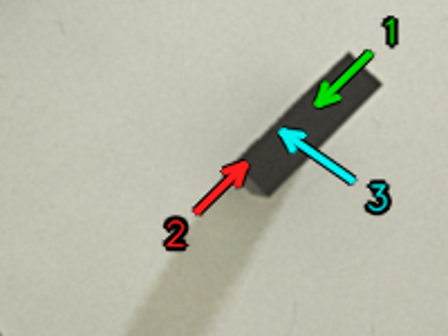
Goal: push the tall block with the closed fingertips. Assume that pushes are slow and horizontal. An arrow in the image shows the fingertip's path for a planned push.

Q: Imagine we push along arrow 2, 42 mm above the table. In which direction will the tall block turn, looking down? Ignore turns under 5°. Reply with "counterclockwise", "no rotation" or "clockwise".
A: no rotation
